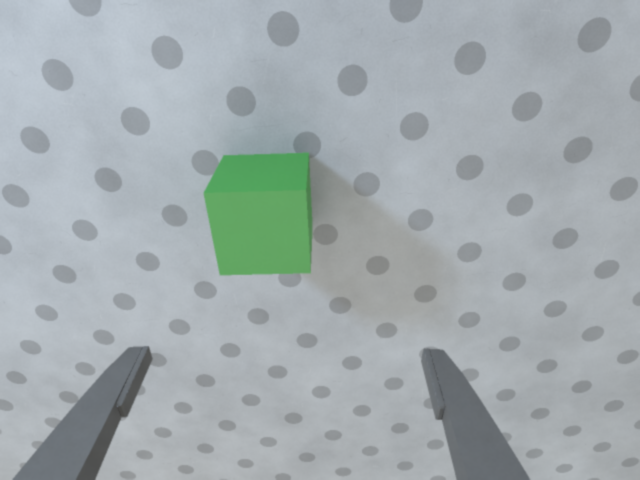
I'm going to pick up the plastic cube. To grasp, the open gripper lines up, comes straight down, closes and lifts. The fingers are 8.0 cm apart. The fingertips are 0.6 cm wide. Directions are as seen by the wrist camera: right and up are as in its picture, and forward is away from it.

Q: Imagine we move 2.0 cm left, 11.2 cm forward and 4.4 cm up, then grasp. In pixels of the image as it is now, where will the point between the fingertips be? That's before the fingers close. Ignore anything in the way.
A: (266, 221)

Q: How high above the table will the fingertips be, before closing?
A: 1.9 cm

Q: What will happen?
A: It's held firmly, and lifts cleanly.
